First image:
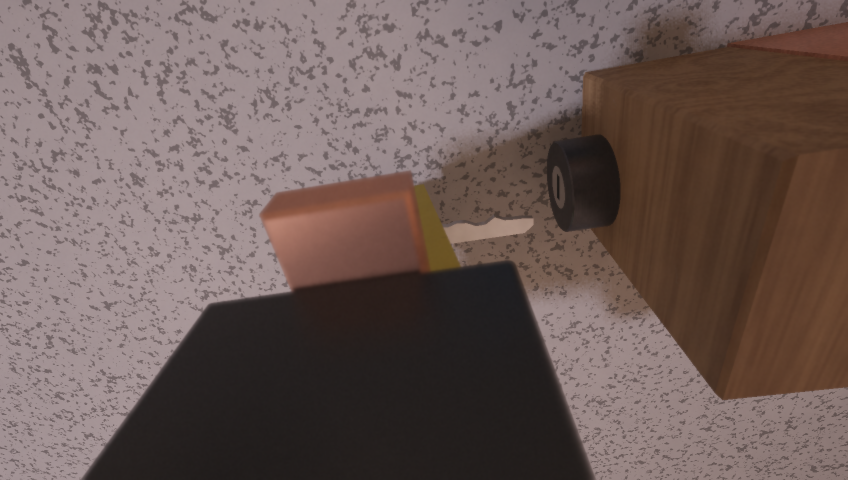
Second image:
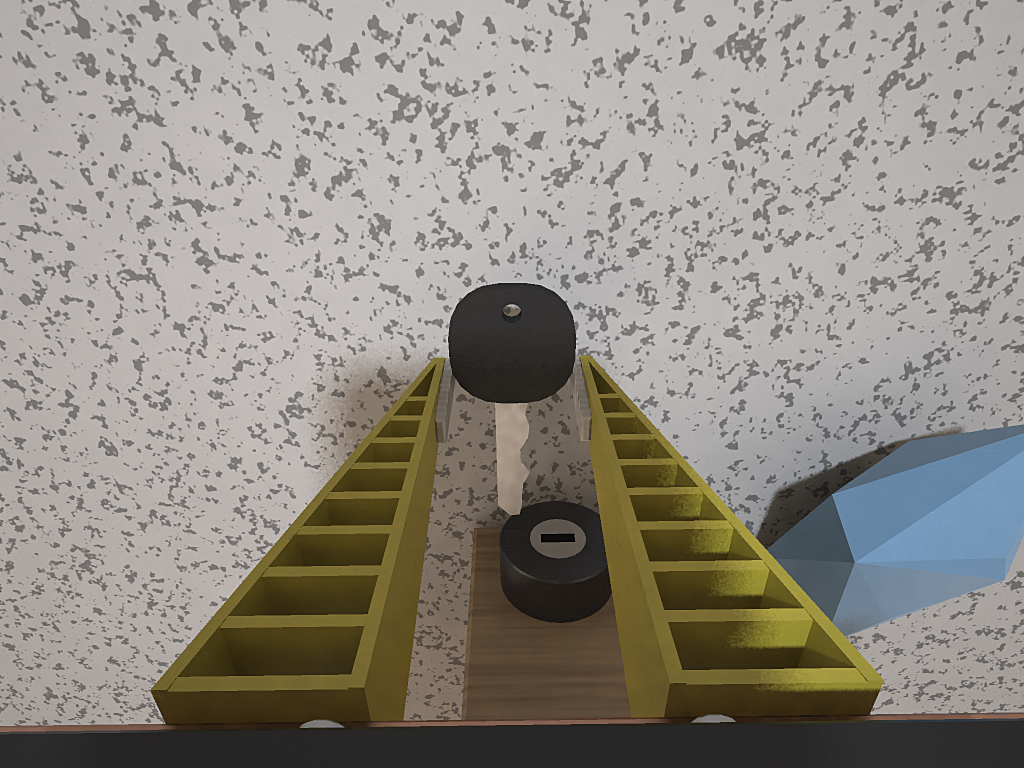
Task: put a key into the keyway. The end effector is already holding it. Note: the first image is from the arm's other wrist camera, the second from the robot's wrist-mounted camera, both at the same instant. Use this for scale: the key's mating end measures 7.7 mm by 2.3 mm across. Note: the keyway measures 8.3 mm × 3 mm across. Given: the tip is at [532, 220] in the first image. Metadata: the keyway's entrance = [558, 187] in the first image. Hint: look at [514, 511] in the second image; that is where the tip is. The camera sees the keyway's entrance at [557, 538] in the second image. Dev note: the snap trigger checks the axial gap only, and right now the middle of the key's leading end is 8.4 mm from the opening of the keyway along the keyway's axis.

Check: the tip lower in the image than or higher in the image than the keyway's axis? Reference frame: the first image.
Lower
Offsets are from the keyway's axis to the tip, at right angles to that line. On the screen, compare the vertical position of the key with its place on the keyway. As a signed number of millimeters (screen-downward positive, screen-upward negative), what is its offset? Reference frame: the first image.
+9.3 mm
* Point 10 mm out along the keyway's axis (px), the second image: [558, 506]
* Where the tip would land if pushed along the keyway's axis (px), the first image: [558, 216]
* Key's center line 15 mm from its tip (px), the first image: [487, 226]
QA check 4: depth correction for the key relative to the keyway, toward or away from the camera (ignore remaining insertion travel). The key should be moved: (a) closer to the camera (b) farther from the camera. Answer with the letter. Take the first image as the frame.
a
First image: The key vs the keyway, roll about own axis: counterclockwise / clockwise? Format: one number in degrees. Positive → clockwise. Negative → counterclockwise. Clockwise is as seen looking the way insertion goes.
0.0
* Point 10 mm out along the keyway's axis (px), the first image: [526, 192]
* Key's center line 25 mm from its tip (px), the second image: [513, 423]
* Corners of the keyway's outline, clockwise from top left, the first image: [557, 173], [559, 176], [559, 201], [557, 197]
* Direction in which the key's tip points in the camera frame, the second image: [0.01, 0.87, 0.49]
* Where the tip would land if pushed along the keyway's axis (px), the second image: [514, 537]
